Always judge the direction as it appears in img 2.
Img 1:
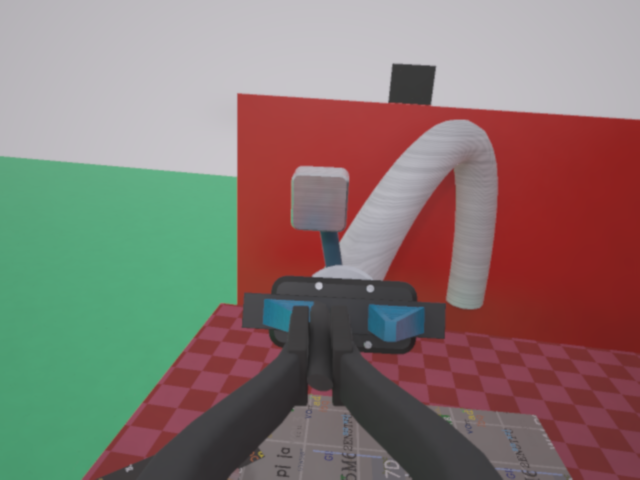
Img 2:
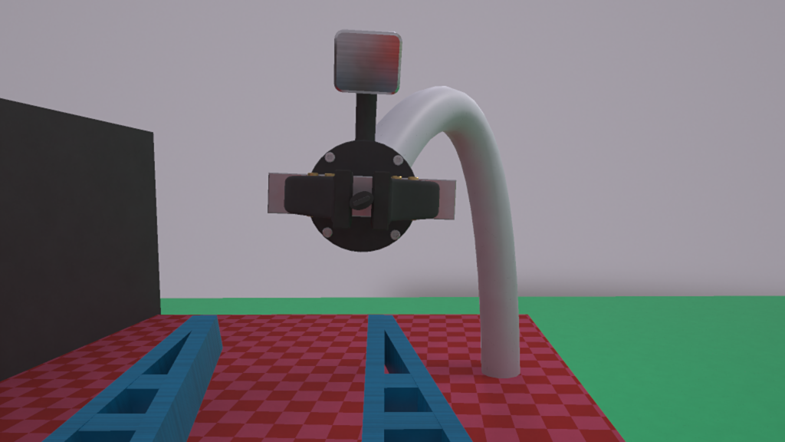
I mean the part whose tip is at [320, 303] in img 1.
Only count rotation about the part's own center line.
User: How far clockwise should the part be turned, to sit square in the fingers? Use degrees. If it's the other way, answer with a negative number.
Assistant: 25

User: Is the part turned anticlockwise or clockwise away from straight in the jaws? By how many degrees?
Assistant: anticlockwise, 25°
